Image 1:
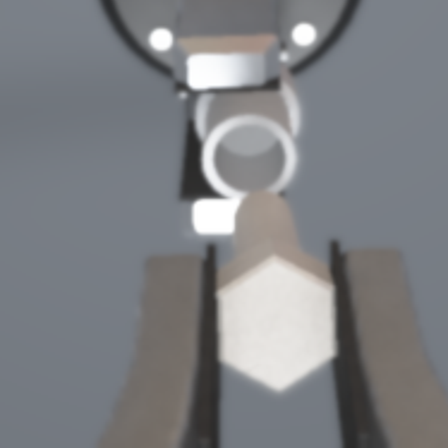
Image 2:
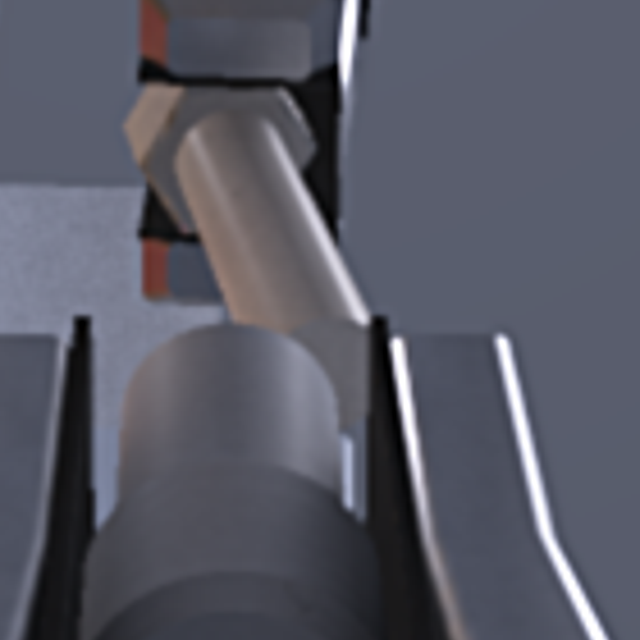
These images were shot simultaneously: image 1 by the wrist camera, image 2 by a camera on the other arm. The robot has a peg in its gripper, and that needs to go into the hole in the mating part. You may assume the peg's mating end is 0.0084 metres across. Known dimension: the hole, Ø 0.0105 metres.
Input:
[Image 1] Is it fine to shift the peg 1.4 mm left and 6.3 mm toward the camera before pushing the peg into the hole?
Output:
Not yet. Tilt the peg's tail end 12° away from the camera, pivoting on its tip. Then make that move, and push it straight in.
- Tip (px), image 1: (262, 221)
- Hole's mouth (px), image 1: (249, 158)
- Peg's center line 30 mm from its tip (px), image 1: (274, 303)
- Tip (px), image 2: (326, 376)
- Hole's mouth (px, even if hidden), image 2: (228, 418)
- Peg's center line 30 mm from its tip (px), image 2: (225, 149)
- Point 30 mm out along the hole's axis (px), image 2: (224, 162)
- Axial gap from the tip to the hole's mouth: 6.2 mm
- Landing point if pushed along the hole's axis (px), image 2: (331, 439)
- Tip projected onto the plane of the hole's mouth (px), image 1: (261, 199)
